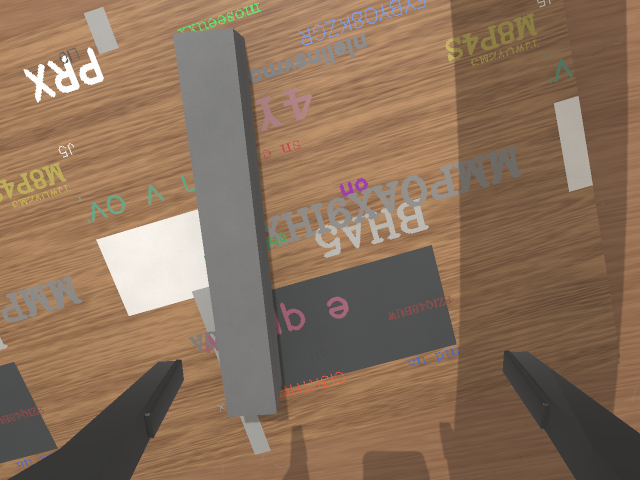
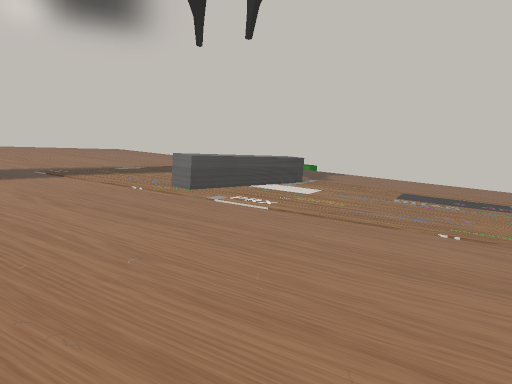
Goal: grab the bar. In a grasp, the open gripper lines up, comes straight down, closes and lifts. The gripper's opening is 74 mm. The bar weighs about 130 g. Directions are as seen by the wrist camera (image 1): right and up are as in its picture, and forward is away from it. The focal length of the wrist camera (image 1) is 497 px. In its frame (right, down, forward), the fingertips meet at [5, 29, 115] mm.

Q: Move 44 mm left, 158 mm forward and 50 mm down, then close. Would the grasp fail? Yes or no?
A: No

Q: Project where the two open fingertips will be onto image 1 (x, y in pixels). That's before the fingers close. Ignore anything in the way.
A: [183, 384] and [317, 381]

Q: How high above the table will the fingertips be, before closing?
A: 14 mm
